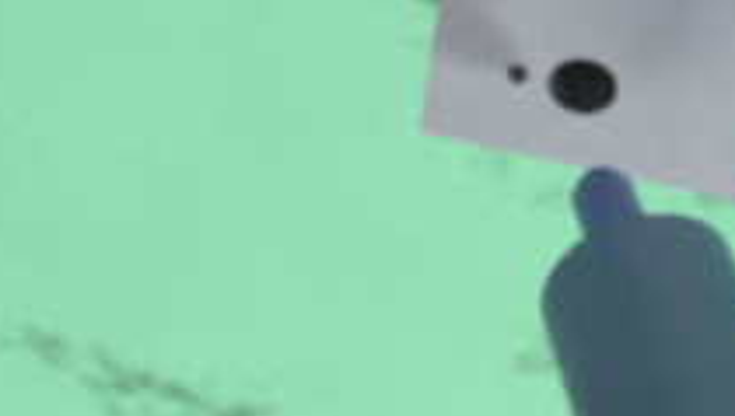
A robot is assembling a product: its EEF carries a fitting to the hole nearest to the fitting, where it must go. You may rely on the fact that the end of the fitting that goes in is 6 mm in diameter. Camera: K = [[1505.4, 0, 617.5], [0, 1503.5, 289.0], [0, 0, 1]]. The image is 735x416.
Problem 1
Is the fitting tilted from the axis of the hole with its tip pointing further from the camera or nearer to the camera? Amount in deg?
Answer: further, 4°
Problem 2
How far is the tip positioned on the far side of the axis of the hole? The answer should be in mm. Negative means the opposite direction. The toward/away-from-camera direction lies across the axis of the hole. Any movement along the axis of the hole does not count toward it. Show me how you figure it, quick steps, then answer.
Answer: Tip at (598, 184), hole at (582, 87)
Gap along the axis ≈ 9.9 mm
Pushed straight in, it lands at (607, 115)
Its miss has a component of 24.5 px further from the camera
Scale that way ≈ 8.12 px/mm
Offset = 24.5 / 8.12 = 3.0 mm
=> 3.0
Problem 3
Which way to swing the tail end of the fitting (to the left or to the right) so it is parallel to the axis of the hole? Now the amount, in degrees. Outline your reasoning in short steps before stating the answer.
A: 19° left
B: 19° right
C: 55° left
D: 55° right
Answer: Tip at (598, 184)
20 mm back along its center line: (657, 338)
If it were straight, that would be at (577, 347)
The difference has a component of 77.7 px to the right
At about 12.1 px/mm, that's 77.7 / 12.1 = 6.4 mm
Its tail end leans asin(6.4 / 20) = 19° that way, so its tip points to the left
=> A
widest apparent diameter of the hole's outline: 67 px
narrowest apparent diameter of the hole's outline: 52 px
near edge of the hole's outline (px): (585, 60)
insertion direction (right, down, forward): [0.08, -0.72, 0.69]
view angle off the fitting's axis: 43°
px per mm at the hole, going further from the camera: 8.3
